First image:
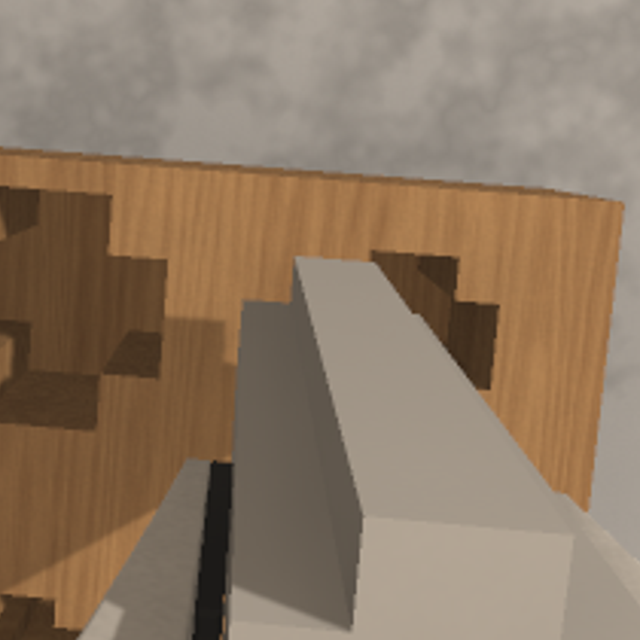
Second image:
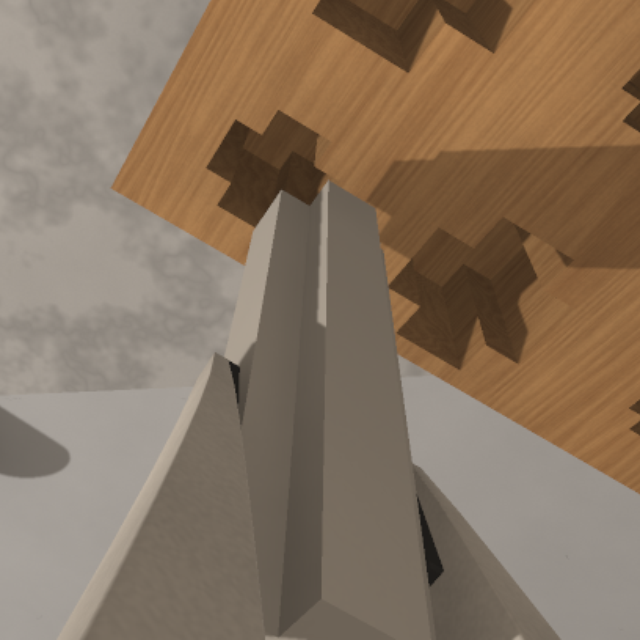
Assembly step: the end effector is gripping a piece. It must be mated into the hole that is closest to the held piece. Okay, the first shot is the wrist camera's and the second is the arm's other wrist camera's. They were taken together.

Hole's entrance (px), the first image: [406, 340]
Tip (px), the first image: [326, 345]
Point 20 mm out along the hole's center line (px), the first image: [423, 363]
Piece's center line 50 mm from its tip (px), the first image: [356, 443]
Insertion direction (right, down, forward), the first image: [0.07, -0.10, 0.99]
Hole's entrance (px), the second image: [271, 174]
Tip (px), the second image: [317, 240]
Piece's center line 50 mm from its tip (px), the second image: [312, 365]
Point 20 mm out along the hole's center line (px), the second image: [264, 208]
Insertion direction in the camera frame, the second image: [0.19, -0.49, 0.85]
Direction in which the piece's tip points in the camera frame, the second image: [0.18, -0.46, 0.87]
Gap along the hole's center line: 18 mm
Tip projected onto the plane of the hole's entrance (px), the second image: [320, 208]
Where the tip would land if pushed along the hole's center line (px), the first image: [320, 326]

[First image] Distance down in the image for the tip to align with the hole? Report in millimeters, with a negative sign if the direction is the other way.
2

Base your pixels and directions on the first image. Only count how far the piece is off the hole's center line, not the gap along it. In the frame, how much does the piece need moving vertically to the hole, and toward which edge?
2 mm, toward the bottom edge

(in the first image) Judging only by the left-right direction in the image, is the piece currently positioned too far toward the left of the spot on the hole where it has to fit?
Yes

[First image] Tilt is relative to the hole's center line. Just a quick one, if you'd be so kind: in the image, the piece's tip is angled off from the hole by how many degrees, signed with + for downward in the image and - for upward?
-2°

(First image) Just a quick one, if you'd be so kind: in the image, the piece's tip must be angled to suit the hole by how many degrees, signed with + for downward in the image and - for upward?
+2°
